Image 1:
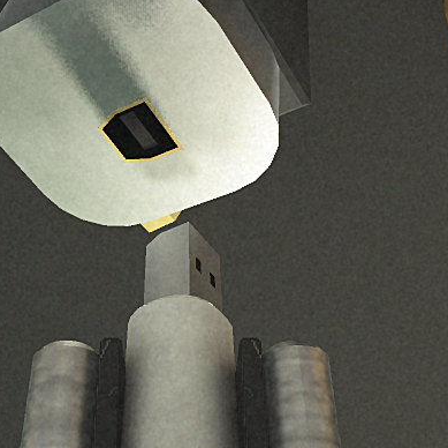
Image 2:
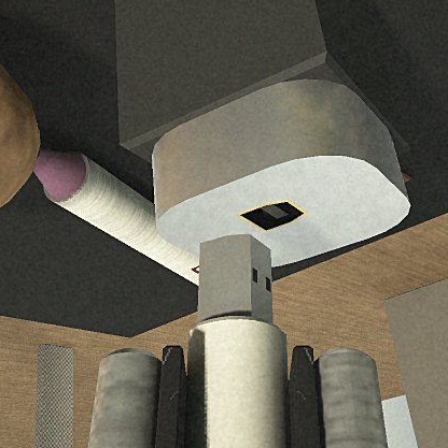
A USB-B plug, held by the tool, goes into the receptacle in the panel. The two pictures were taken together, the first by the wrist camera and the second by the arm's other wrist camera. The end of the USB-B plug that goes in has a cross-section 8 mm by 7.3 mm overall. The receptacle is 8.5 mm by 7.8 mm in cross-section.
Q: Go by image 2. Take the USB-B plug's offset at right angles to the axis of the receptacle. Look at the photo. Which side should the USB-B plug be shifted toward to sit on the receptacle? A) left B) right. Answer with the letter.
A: B

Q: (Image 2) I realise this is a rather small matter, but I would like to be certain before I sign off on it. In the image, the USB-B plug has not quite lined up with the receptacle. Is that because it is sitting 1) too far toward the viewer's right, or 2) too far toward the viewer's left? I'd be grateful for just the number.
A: 2

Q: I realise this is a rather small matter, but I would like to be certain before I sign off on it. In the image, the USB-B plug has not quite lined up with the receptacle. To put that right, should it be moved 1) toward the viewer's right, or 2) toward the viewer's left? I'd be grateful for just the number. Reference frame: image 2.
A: 1

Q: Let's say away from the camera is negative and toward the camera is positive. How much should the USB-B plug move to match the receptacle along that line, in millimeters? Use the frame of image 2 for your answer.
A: -11.7 mm

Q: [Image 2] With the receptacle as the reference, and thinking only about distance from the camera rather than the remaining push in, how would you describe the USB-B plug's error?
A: Closer to the camera than the target

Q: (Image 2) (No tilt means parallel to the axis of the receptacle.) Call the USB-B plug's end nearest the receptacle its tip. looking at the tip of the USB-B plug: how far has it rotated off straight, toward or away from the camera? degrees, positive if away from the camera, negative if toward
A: +3°

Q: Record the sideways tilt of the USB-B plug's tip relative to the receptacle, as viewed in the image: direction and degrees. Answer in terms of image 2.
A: Right, 7°

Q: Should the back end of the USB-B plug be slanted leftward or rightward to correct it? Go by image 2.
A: It should be slanted rightward.
